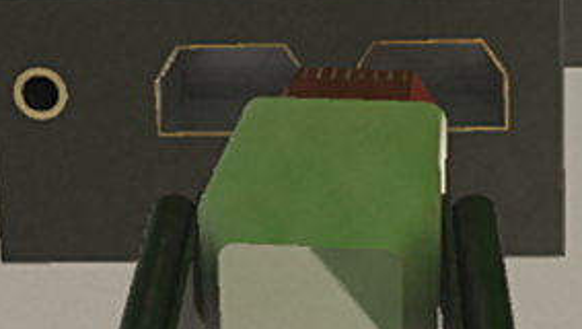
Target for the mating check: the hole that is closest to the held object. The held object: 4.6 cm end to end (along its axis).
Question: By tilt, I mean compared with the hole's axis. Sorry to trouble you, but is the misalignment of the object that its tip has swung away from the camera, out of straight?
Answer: No
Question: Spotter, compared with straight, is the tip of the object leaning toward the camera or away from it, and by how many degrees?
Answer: Toward the camera, 3.8°
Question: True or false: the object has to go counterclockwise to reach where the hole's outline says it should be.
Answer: True.
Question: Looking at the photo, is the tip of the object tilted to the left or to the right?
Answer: To the right.
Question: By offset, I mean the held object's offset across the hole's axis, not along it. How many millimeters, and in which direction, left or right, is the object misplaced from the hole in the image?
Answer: 10 mm, left
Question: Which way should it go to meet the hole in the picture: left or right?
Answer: Right
